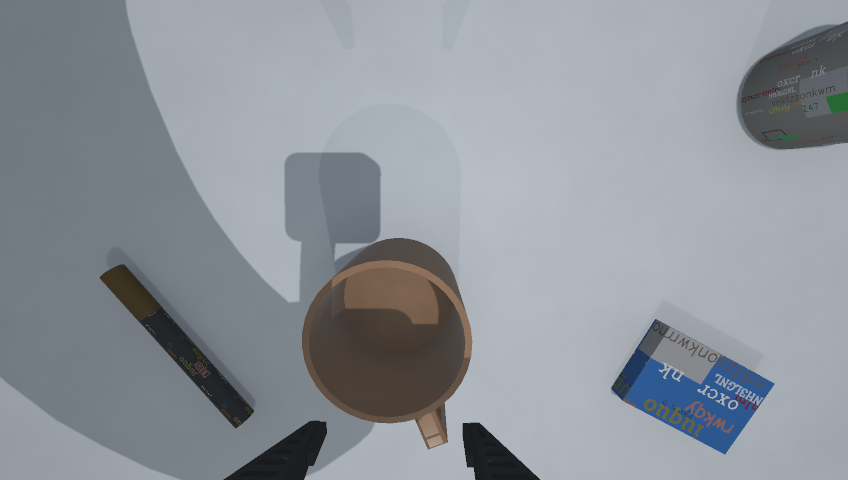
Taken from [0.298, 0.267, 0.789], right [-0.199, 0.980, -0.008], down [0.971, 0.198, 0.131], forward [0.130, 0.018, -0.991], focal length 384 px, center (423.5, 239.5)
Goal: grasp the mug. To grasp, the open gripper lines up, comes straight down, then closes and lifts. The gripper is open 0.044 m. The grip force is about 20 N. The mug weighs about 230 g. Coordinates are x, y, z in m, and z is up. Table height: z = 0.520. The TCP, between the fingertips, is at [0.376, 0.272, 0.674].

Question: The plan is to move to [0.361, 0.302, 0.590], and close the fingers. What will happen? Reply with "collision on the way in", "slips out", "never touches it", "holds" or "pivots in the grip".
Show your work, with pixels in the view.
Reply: Open fingertips: [427, 318] and [509, 318]
Their height above the table: 0.070 m
Way in: clear.
The fingers overlap it by 0.016 m from their tips.
Width at the pads: 0.004 m
Once gripped, the pads press on it about 10° from head-on.
Weight: about 230 g
Center of mass: [398, 320], 0.040 m horizontally from the middle of where it's gripped
The pads can hold that.
Answer: holds

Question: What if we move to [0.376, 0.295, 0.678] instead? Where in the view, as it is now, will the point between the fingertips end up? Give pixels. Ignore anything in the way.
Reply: [465, 450]

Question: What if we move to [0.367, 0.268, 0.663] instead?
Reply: [391, 386]

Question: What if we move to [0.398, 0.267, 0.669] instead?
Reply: [370, 474]

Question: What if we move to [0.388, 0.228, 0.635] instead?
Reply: [295, 379]

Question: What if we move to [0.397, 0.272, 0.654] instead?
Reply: [388, 446]

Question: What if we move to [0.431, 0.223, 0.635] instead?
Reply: [269, 467]

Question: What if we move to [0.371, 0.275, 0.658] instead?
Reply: [408, 392]
